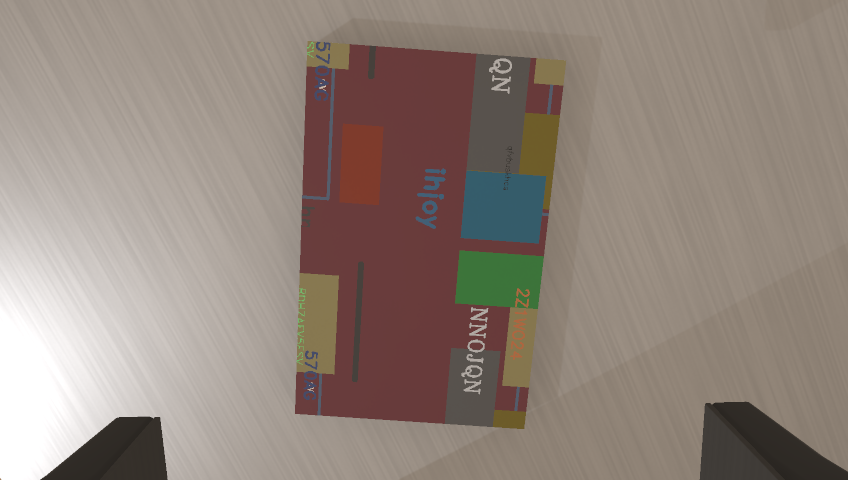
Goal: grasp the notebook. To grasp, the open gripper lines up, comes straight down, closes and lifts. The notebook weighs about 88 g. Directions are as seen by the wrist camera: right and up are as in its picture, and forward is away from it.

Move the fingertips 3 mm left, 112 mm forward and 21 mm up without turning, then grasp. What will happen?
It's held firmly, and lifts cleanly.
